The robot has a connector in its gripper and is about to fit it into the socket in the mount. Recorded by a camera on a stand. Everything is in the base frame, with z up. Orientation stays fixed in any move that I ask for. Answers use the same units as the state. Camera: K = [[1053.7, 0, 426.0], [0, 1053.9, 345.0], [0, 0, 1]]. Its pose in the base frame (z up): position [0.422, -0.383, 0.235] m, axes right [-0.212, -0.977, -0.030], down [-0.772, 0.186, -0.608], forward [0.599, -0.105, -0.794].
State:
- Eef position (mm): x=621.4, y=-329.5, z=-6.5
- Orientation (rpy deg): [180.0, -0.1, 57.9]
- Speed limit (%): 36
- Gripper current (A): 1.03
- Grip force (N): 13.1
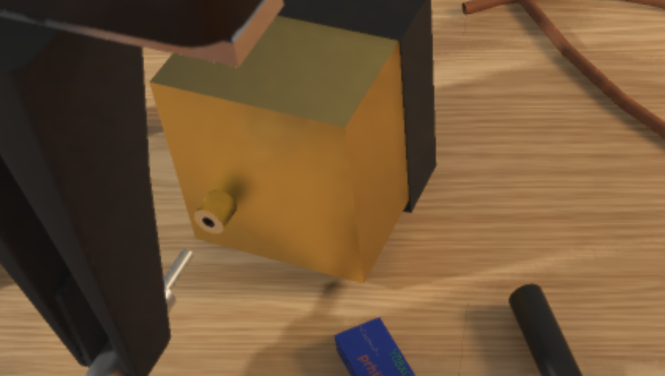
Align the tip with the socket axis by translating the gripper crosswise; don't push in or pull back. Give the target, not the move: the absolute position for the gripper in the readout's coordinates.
x=621.4, y=-329.5, z=-6.3
